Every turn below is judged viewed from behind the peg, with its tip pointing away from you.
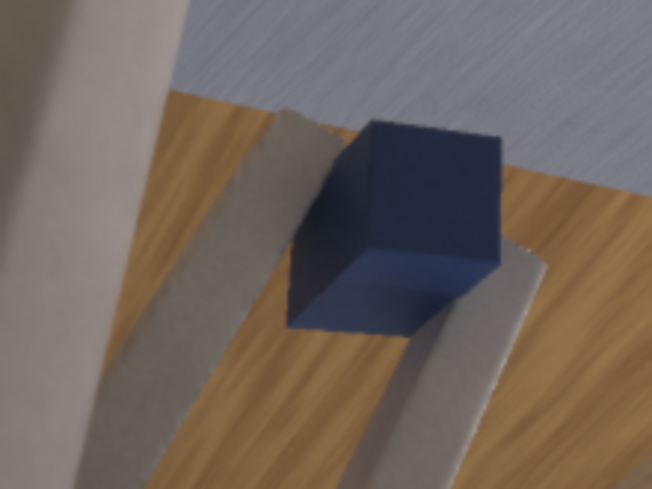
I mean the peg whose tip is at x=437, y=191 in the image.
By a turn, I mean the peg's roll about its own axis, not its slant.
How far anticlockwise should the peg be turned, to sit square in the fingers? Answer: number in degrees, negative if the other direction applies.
26.1
